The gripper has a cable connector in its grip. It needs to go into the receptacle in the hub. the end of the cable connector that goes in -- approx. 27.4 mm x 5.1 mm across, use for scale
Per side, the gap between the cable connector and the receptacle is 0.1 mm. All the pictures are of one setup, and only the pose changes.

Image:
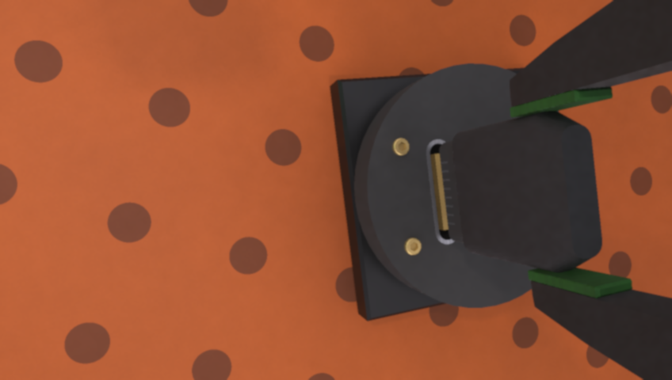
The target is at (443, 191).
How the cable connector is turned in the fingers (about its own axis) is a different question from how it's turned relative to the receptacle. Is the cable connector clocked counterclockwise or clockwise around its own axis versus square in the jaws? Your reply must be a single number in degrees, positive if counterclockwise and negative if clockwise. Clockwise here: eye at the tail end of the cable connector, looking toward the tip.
0.0
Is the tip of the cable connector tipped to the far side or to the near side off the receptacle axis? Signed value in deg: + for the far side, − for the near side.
0.0
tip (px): (451, 191)
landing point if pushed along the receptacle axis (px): (443, 191)

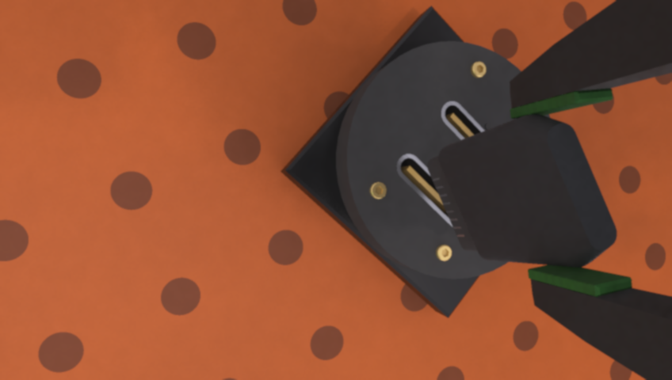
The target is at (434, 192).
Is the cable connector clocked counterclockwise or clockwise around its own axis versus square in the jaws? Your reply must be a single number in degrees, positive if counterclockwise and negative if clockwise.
15.7
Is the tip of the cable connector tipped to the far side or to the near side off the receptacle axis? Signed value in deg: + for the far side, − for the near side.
-0.3
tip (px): (451, 204)
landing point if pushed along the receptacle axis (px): (433, 203)

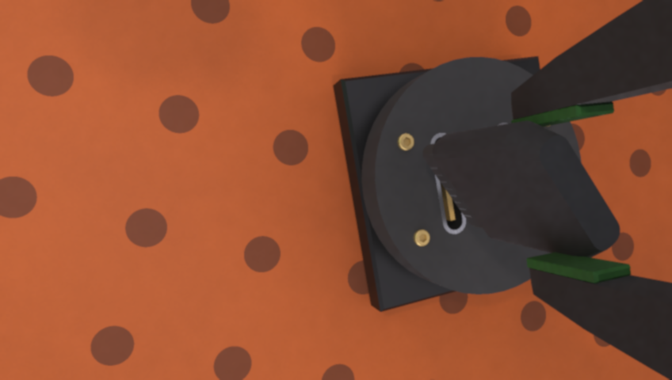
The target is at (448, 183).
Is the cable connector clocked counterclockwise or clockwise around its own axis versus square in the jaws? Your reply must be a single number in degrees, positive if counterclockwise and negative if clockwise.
31.4
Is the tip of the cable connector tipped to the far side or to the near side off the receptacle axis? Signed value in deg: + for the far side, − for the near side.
0.9
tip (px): (453, 185)
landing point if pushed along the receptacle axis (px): (439, 186)

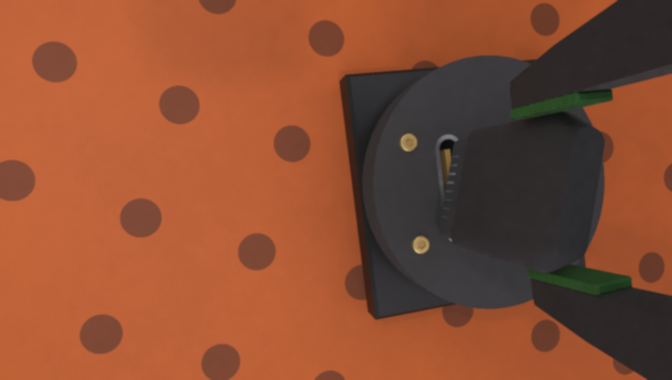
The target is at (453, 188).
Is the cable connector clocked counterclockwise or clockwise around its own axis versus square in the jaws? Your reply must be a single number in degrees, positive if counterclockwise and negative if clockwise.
-17.4
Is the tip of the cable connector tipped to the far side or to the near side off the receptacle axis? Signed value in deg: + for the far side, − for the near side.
-3.2
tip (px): (454, 188)
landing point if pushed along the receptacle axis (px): (453, 188)

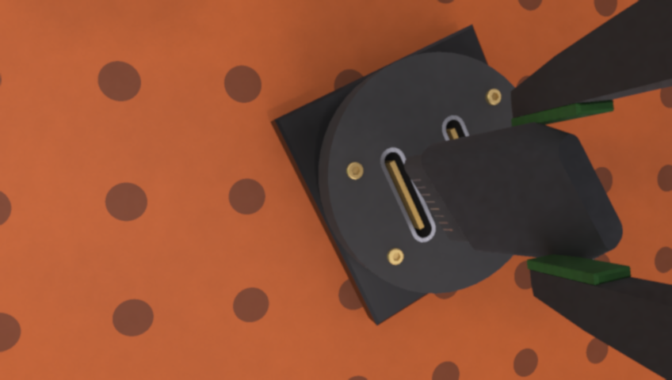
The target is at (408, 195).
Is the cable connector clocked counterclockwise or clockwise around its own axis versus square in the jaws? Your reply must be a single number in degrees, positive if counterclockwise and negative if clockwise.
30.0
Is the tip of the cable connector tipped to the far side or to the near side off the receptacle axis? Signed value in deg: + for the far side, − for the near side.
-10.3
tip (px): (432, 199)
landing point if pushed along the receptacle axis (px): (415, 196)

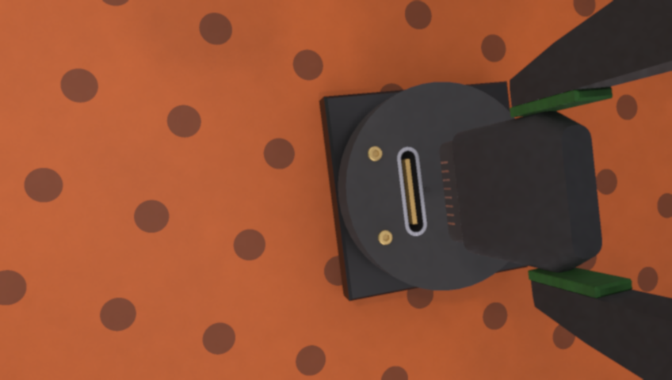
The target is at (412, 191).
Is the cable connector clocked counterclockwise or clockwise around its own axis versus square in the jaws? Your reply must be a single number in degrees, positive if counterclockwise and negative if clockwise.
0.0
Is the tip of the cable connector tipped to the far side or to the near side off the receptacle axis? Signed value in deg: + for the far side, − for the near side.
-2.8
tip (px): (451, 191)
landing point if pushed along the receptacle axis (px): (411, 191)

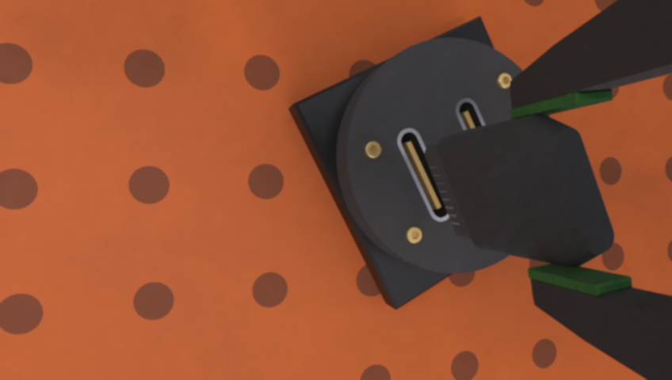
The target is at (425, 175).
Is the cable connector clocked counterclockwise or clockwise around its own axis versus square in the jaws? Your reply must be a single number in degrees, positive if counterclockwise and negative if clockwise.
17.0
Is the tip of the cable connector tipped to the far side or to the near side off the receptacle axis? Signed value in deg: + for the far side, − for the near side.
-2.5
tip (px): (447, 191)
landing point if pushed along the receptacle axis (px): (428, 191)

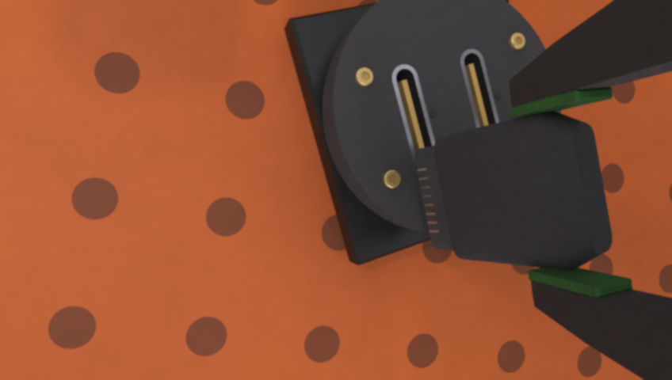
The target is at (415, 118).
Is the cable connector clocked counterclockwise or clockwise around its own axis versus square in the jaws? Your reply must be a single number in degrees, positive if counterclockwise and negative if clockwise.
4.3
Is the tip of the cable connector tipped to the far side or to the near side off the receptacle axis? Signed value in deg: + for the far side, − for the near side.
-13.3
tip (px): (429, 198)
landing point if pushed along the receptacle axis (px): (425, 198)
